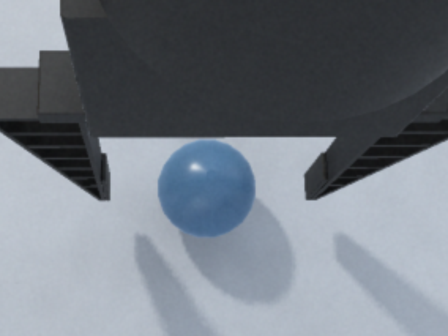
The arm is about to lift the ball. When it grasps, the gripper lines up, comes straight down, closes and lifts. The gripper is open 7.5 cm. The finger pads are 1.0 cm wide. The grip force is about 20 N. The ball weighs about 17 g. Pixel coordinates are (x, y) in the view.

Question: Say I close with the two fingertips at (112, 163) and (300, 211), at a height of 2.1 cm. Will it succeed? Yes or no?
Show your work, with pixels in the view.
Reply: Way in: clear.
The fingers overlap it by 1.7 cm from their tips.
Width at the pads: 3.7 cm
Once gripped, the pads press on it about 10° from head-on.
Weight: about 17 g
Center of mass: (206, 188), 0.1 cm horizontally from the middle of where it's gripped
The pads can hold that.
Answer: Yes
